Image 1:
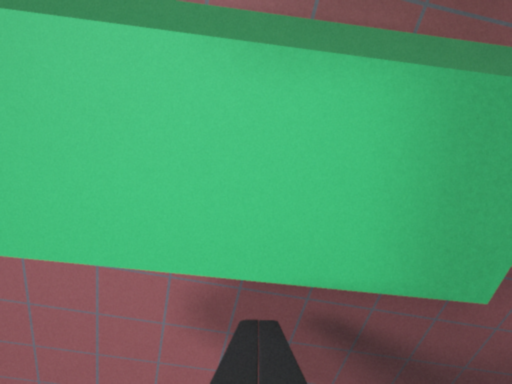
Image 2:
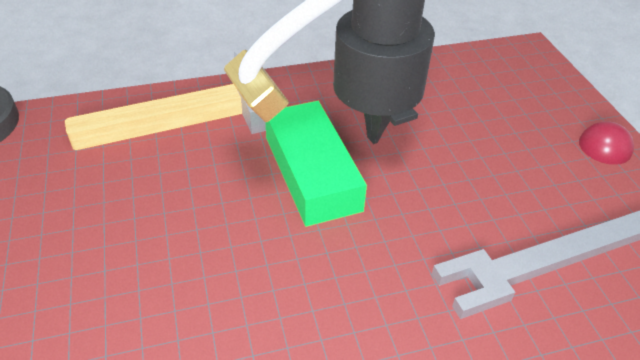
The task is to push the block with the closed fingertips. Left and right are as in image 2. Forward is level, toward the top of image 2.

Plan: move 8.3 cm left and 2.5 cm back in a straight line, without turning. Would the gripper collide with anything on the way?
Yes.
